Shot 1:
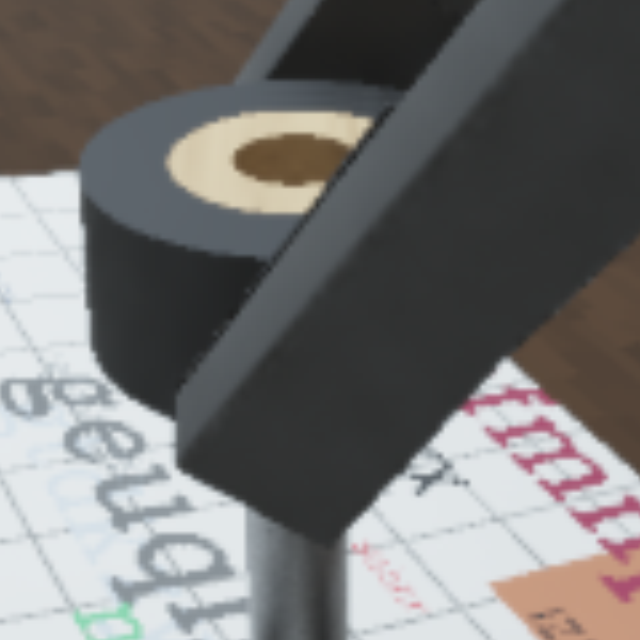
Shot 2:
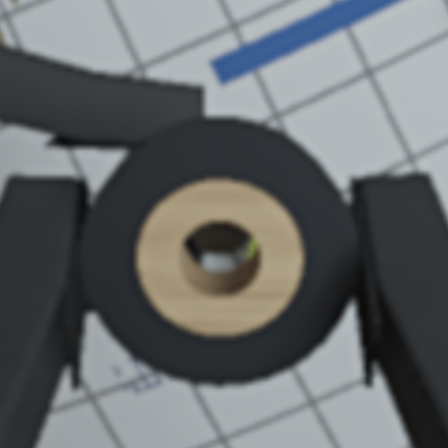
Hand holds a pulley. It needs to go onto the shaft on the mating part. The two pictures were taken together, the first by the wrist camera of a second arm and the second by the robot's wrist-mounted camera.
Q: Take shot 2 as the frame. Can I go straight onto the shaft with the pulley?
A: Yes. It's lined up and straight, so slide it straight on.
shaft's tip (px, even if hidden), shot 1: (295, 415)
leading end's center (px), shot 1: (296, 335)
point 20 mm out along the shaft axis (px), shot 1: (293, 190)
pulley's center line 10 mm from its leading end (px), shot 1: (296, 220)
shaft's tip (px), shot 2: (220, 225)
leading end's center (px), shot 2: (219, 236)
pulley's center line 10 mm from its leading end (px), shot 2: (219, 250)
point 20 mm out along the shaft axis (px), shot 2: (221, 253)
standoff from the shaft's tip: 7.5 mm
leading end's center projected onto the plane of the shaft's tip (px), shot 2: (219, 226)
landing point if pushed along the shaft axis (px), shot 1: (297, 416)
